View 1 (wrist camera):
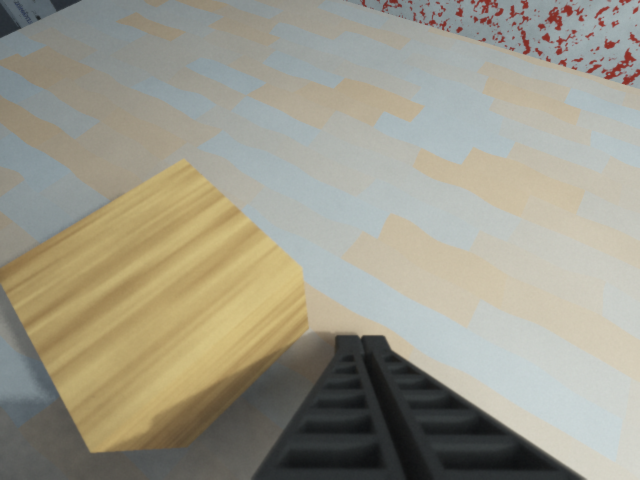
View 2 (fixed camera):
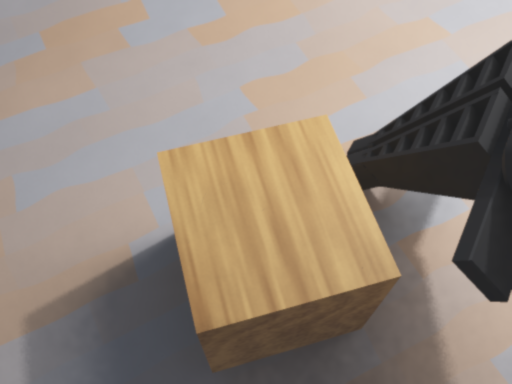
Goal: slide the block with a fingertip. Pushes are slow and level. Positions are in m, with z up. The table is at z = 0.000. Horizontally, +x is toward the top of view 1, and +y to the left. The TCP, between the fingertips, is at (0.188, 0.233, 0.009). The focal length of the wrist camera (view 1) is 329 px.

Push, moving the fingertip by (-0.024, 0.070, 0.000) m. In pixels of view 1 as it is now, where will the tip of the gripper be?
(178, 418)

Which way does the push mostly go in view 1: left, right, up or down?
left

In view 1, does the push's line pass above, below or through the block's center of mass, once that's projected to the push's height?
Below it

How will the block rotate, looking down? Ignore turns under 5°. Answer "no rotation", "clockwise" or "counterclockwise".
clockwise

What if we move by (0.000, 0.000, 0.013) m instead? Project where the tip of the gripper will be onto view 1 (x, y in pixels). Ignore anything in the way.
(364, 345)

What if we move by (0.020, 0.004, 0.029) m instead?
(353, 279)

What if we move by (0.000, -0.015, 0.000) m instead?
(395, 353)
